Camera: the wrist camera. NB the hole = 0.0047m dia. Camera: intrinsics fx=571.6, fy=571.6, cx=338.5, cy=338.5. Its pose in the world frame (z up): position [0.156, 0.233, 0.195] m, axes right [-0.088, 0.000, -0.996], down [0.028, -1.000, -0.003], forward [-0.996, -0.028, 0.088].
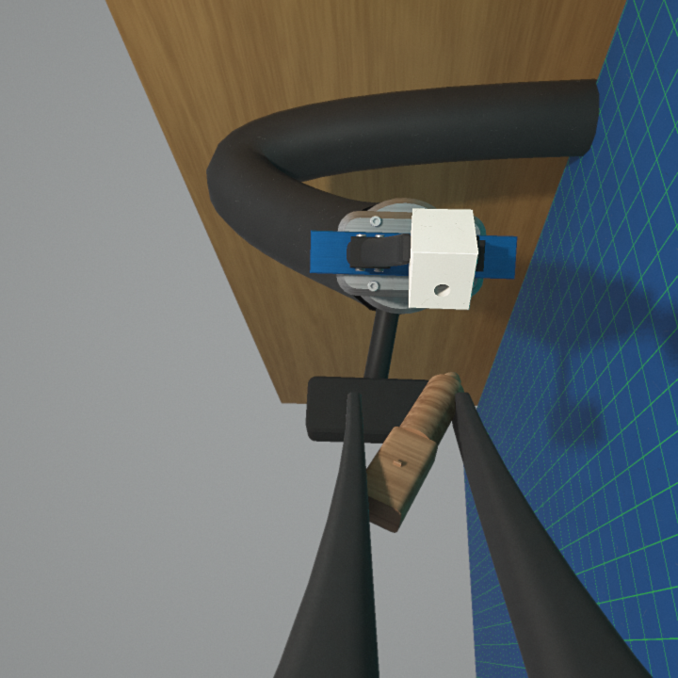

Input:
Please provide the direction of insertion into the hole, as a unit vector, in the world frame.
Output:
[-0.73, 0.68, -0.03]

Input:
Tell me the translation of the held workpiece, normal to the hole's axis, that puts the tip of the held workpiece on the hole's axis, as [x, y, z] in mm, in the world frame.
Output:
[-6.4, -6.9, 0.5]

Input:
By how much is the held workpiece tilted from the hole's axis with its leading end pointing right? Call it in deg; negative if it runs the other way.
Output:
20

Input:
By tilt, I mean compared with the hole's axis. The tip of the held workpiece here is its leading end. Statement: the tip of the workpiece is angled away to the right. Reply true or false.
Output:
true

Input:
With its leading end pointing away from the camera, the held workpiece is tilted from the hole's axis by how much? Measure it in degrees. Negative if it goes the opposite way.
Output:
15

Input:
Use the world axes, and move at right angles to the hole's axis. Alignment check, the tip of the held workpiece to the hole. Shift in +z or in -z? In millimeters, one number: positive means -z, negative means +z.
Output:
-0.5

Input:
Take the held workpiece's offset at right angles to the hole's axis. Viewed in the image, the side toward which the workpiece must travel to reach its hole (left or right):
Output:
Left

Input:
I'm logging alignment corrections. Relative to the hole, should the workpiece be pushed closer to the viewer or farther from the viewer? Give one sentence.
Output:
It should be pushed farther from the viewer.

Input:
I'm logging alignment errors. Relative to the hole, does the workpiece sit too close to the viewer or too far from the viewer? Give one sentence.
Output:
It sits too close to the viewer.
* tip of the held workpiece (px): (453, 377)
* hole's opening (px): (442, 290)
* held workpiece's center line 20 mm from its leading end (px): (422, 429)
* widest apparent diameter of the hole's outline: 17 px
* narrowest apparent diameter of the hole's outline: 12 px
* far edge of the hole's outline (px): (442, 296)
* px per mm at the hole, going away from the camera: 2.7
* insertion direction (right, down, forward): [0.09, -0.70, 0.71]
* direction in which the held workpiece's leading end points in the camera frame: [0.46, -0.48, 0.74]
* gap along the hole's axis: 42.3 mm
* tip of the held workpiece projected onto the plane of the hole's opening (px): (446, 264)
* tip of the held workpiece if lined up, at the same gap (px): (448, 403)
